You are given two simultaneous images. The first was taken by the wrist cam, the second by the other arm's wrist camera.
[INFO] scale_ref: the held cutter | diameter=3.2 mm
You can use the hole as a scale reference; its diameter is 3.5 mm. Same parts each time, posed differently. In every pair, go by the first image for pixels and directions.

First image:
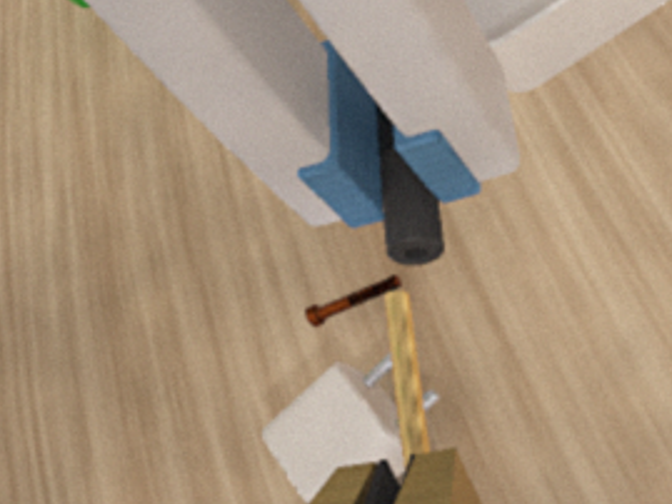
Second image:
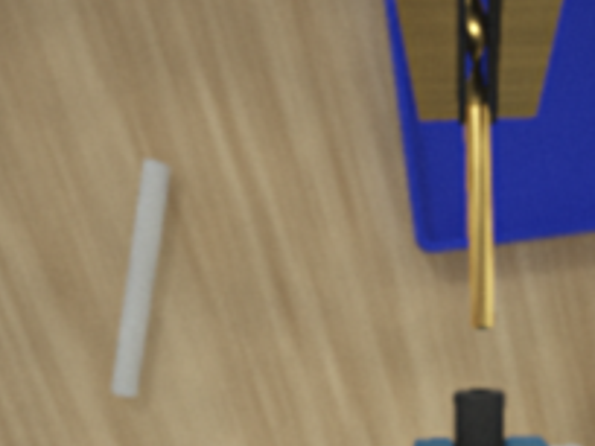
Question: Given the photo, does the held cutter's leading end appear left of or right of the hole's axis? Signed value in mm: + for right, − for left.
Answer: -3.0
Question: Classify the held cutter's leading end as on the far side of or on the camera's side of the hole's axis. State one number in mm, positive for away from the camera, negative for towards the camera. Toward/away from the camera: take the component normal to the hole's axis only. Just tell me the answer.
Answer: -7.6
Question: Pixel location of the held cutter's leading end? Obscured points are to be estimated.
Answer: (396, 294)
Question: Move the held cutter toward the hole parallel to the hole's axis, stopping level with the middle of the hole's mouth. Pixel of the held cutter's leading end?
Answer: (391, 228)

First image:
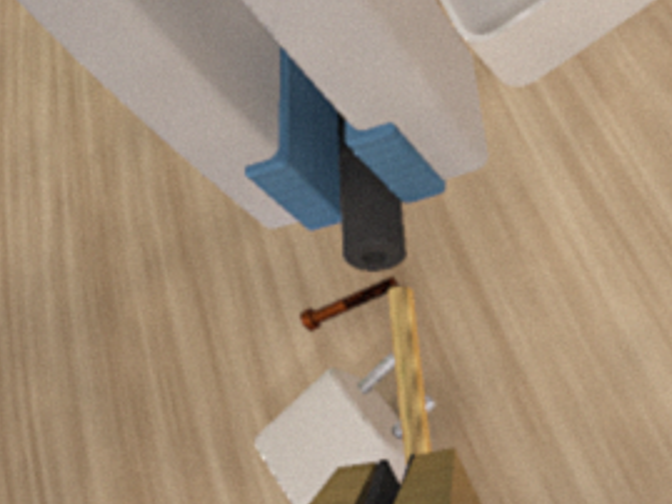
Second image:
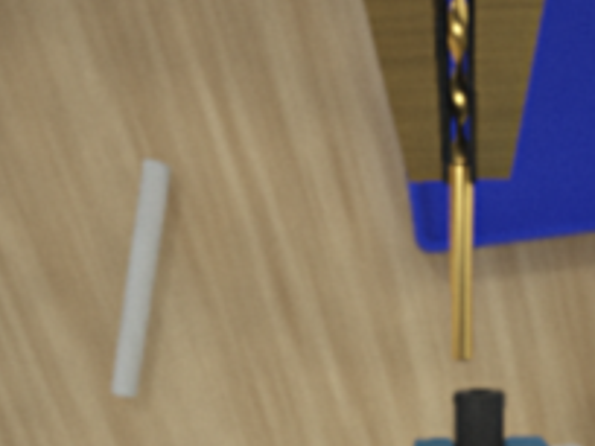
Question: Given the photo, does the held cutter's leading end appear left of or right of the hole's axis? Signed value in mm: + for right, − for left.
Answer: 2.9
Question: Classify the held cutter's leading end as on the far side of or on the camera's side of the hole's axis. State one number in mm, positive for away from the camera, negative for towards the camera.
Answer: 0.2
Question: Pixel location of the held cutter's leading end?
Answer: (400, 290)
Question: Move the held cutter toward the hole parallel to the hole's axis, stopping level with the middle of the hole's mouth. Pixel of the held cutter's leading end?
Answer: (397, 257)

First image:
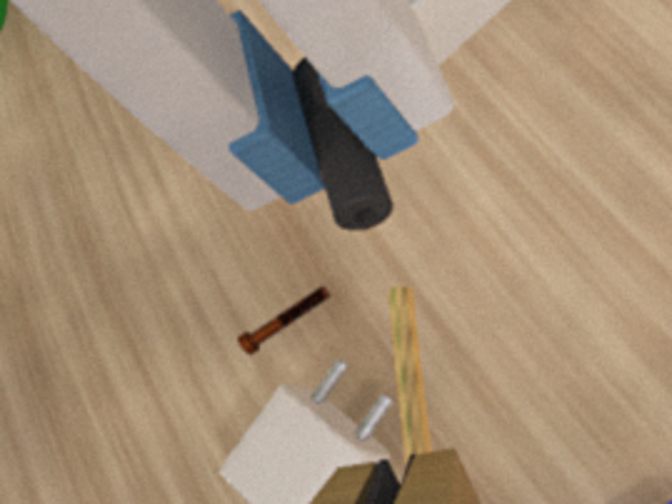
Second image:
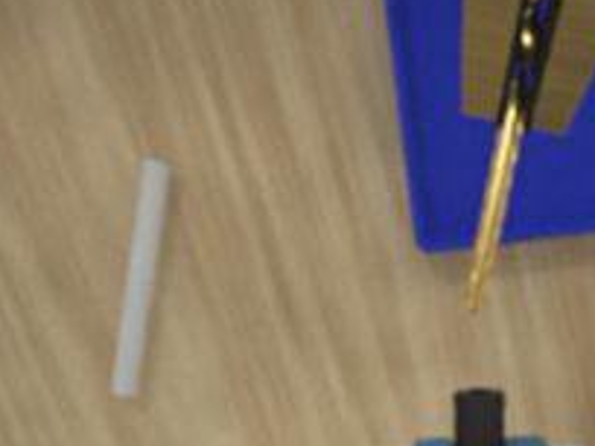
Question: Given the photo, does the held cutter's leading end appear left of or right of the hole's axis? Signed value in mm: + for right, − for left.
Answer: 1.2
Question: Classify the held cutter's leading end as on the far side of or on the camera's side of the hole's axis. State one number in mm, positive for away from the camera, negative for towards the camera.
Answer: 0.9
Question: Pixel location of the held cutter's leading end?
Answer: (400, 290)
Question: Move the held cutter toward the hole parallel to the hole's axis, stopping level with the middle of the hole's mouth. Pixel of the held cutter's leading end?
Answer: (374, 216)

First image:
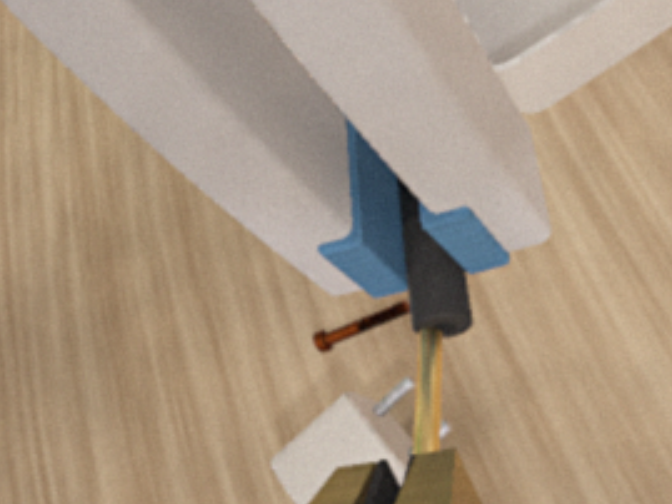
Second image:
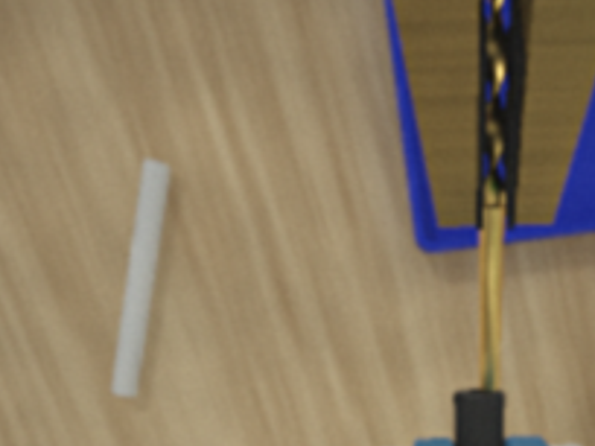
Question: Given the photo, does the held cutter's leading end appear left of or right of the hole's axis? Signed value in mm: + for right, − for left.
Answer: -1.7
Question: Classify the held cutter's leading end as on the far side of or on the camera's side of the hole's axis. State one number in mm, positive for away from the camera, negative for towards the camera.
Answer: 0.0
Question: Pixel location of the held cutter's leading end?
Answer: (430, 333)
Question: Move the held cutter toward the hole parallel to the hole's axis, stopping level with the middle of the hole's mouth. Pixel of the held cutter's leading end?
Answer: (430, 329)
